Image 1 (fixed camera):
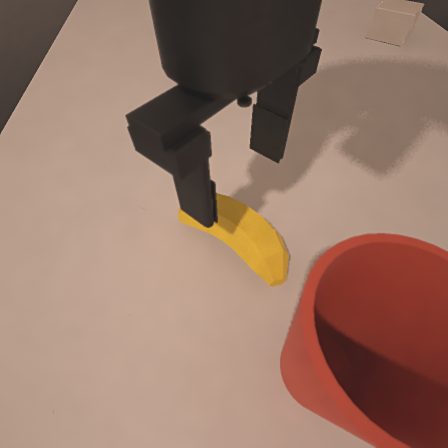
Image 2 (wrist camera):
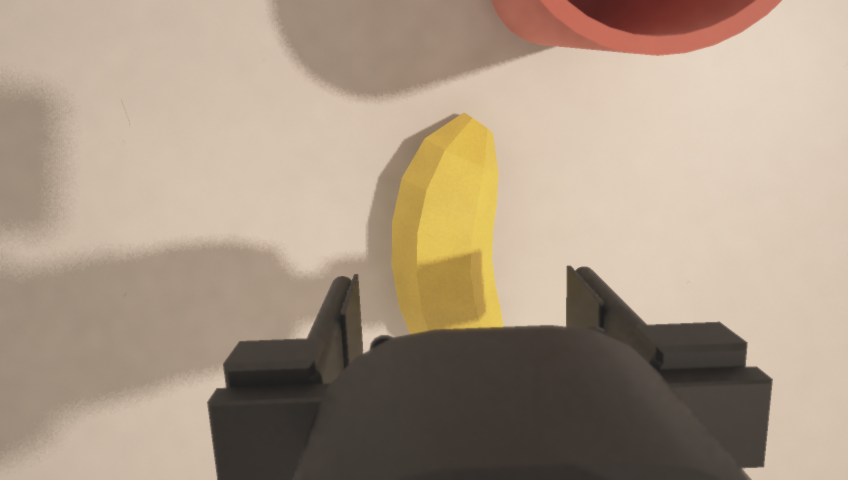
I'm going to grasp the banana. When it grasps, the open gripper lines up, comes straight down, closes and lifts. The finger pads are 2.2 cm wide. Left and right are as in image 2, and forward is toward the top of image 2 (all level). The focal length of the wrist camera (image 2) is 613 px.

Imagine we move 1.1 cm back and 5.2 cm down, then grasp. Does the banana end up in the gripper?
Yes.

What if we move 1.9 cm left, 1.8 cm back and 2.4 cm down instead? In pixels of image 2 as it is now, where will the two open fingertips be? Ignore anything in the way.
(309, 340) and (485, 333)

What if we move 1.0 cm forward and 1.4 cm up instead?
(354, 293) and (581, 284)

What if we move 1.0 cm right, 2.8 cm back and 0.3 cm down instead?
(400, 404) and (595, 396)
